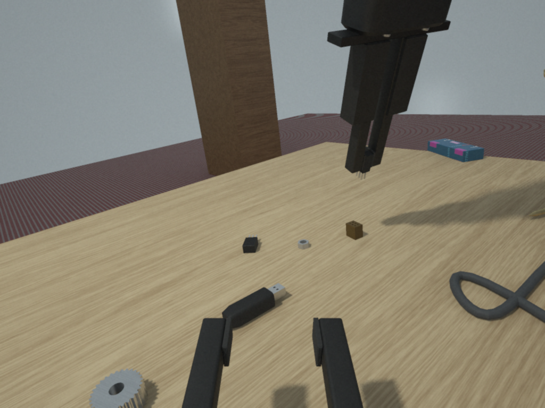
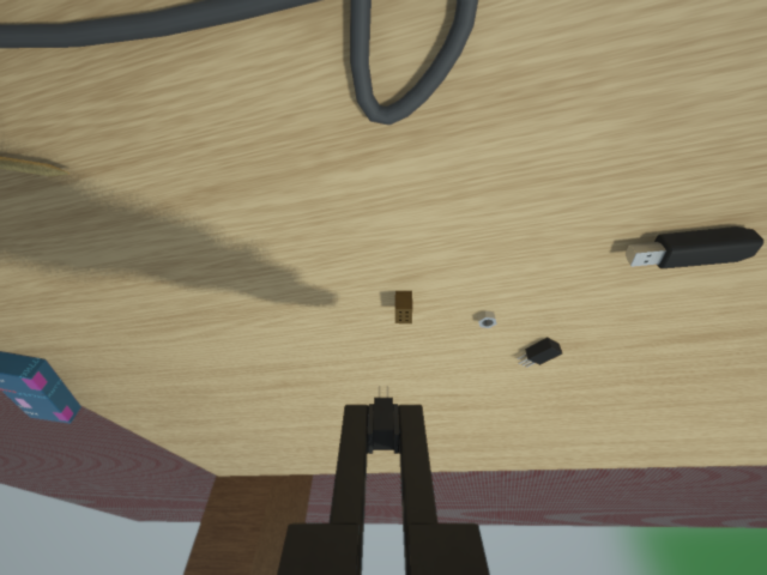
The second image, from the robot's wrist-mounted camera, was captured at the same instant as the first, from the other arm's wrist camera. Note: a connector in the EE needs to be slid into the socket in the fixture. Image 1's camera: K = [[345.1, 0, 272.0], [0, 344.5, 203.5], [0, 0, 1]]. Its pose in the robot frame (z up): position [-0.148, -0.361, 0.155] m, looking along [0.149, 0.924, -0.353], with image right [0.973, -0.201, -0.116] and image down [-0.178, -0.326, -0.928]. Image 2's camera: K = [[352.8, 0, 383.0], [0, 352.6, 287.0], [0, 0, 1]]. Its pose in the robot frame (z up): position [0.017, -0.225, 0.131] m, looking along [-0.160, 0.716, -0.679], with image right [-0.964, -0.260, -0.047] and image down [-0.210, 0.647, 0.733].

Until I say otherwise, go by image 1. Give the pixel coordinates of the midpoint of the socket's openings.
(354, 223)
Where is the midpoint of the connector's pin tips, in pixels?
(360, 177)
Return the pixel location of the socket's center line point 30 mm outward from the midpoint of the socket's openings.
(353, 194)
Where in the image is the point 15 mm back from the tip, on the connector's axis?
(363, 163)
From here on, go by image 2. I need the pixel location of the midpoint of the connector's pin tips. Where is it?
(383, 392)
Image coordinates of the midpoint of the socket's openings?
(403, 316)
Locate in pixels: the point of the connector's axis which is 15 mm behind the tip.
(383, 418)
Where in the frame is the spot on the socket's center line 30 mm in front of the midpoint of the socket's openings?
(403, 365)
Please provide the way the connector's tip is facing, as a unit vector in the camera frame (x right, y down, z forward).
[0.00, -0.45, 0.89]
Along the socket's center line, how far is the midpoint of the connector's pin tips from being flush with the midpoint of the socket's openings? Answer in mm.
44.2 mm
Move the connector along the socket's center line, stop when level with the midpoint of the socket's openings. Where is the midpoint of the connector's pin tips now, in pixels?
(387, 315)
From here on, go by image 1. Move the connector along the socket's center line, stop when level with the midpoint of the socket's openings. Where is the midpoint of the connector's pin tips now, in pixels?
(361, 221)
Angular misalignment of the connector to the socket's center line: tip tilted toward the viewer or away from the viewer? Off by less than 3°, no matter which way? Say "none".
away
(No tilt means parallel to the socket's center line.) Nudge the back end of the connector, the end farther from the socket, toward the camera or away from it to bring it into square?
Away from it
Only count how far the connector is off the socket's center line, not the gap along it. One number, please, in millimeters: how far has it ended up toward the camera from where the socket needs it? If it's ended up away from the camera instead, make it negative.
-5.5 mm
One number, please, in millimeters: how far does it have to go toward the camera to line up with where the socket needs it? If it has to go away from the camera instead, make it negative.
+5.5 mm
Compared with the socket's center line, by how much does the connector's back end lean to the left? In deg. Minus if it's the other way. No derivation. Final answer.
-11
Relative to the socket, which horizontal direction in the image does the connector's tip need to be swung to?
Right
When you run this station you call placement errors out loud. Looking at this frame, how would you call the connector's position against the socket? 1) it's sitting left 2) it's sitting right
2
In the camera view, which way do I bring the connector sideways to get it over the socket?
To the left
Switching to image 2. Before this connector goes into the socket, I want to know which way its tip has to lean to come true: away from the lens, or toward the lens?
Toward the lens
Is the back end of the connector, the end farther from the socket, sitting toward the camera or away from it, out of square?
Toward the camera
